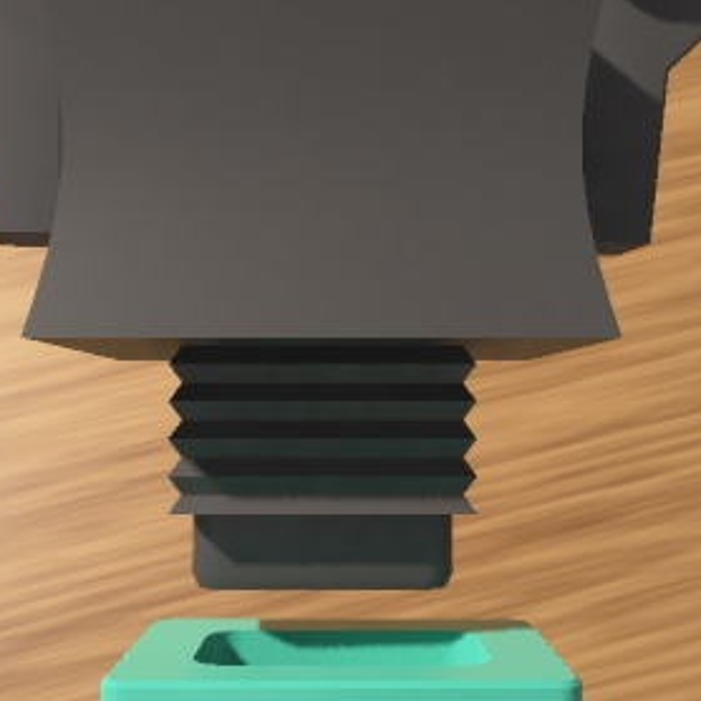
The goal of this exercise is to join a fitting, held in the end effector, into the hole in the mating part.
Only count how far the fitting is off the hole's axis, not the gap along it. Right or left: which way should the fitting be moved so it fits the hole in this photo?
right

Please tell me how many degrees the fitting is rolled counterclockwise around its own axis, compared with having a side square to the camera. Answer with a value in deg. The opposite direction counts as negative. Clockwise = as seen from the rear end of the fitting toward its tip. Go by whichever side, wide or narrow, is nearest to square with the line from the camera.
0

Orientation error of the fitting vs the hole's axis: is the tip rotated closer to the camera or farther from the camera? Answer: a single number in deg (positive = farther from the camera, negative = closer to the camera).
0

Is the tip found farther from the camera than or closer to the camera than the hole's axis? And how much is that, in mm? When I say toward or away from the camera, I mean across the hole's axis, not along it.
9 mm farther

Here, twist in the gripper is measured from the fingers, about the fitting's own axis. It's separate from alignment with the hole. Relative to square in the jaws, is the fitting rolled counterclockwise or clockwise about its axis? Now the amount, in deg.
7° clockwise

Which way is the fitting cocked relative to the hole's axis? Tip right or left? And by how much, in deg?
0°
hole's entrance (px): [341, 646]
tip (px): [323, 578]
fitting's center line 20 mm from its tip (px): [323, 357]
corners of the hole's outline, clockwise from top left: [209, 630], [473, 630], [494, 665], [188, 665]
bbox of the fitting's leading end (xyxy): [195, 569, 449, 590]

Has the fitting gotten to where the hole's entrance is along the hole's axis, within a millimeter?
no
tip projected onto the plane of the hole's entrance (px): [323, 626]
